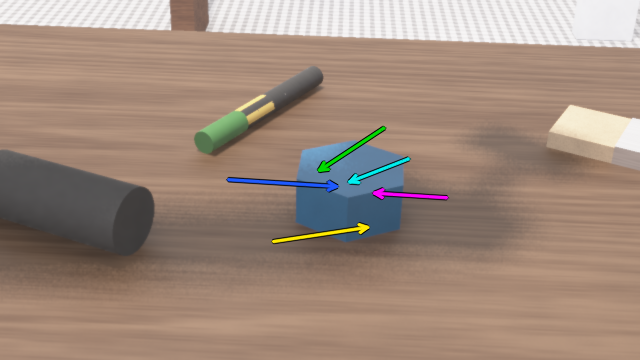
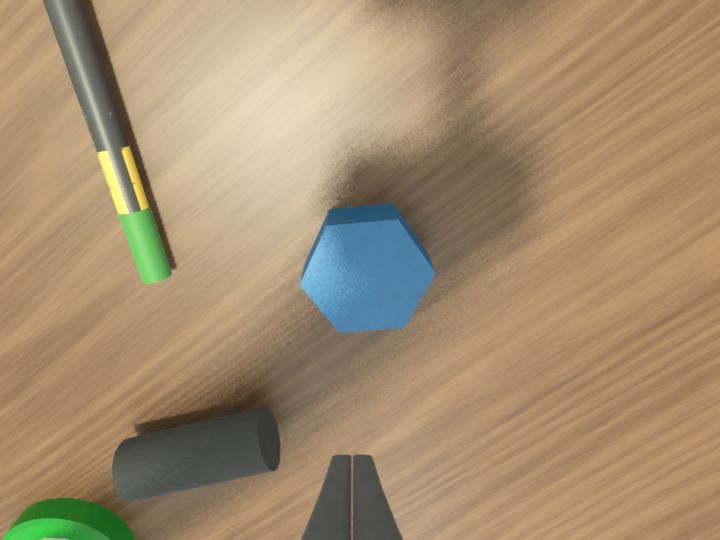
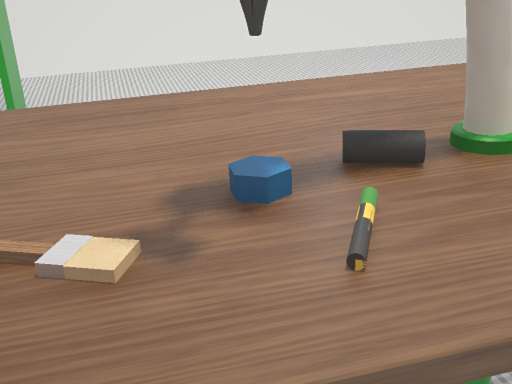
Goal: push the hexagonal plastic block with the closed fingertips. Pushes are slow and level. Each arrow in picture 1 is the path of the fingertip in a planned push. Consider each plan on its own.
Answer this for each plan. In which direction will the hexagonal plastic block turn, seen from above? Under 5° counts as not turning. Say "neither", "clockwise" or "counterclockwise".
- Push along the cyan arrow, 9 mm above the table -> counterclockwise
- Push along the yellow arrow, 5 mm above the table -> counterclockwise
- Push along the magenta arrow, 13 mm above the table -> neither
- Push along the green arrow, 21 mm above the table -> counterclockwise
